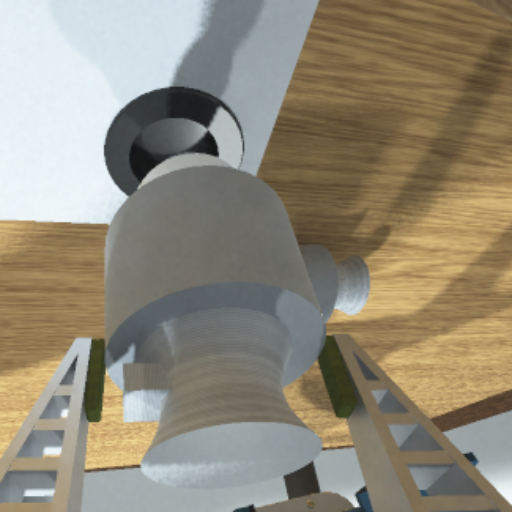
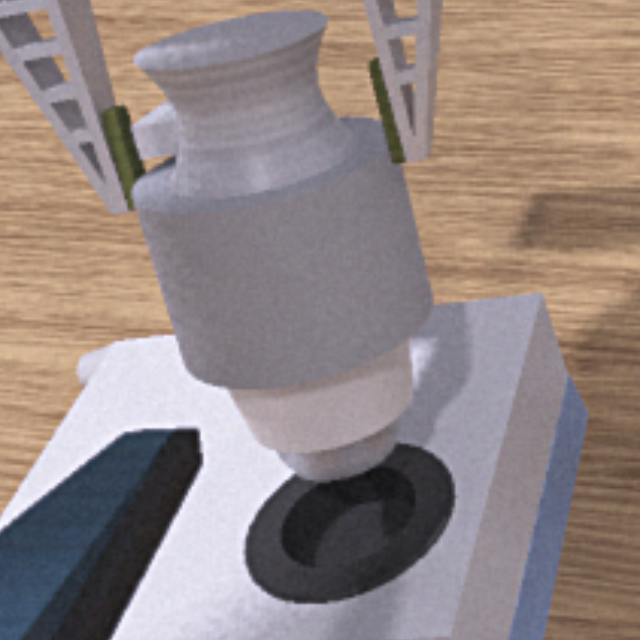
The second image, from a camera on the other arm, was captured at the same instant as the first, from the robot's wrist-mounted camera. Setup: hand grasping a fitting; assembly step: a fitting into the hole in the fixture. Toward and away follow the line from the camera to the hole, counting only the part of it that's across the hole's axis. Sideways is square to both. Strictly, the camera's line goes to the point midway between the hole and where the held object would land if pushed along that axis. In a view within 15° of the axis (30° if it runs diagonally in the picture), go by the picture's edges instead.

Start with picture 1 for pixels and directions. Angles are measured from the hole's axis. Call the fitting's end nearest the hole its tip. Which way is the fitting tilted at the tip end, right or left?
Left
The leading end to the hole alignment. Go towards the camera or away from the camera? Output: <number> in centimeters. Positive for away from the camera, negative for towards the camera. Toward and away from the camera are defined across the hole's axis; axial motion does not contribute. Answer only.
0.23
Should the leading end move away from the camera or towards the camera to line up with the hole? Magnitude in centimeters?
0.23 cm away
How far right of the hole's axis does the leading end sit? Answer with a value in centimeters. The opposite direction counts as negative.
0.29
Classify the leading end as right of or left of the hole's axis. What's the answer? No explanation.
Right
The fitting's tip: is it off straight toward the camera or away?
Away, by 10°.
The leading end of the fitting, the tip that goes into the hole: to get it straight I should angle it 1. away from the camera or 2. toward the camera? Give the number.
2
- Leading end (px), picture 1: (186, 185)
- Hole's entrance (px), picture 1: (173, 159)
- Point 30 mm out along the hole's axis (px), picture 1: (177, 251)
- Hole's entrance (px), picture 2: (348, 514)
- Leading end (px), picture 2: (344, 451)
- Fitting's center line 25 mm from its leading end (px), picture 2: (308, 320)
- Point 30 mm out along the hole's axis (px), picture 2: (289, 381)
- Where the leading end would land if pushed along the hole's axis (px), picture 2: (366, 502)
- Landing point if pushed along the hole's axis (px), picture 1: (184, 151)
